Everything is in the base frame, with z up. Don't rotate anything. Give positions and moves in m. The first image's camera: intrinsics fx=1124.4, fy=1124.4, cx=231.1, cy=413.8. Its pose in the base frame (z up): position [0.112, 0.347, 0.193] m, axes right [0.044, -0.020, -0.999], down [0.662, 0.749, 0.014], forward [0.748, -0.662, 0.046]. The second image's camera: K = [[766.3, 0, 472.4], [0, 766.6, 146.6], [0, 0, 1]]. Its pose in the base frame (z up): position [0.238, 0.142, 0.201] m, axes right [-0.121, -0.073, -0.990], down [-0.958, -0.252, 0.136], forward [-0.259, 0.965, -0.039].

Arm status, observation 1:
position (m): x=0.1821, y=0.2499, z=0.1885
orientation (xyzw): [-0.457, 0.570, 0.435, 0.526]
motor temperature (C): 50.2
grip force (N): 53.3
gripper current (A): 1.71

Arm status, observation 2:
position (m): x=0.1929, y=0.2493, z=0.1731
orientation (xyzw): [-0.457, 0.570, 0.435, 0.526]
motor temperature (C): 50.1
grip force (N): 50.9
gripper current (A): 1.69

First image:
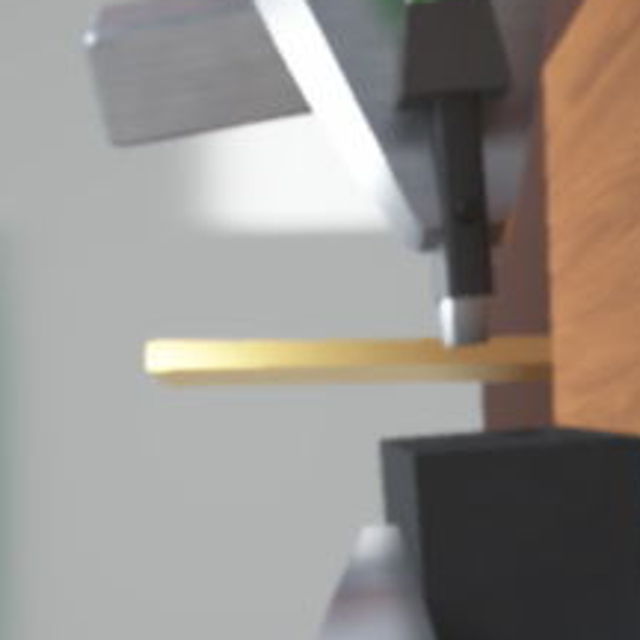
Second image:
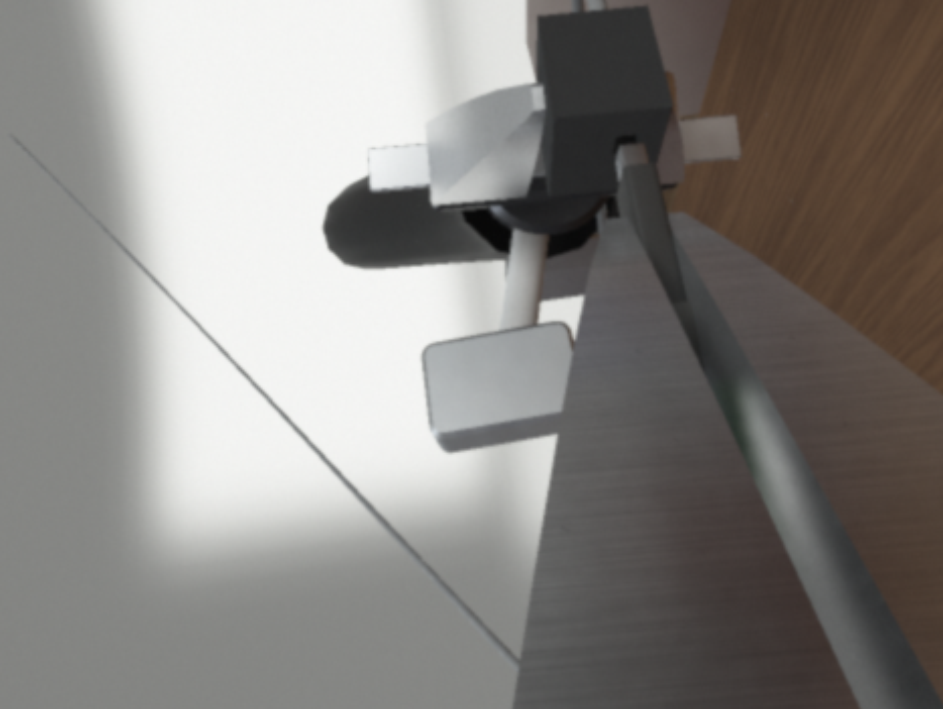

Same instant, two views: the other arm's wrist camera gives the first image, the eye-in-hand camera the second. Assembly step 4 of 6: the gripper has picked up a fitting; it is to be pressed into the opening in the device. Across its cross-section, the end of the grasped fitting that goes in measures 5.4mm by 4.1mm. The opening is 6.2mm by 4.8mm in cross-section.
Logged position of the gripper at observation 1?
x=0.1821, y=0.2499, z=0.1885
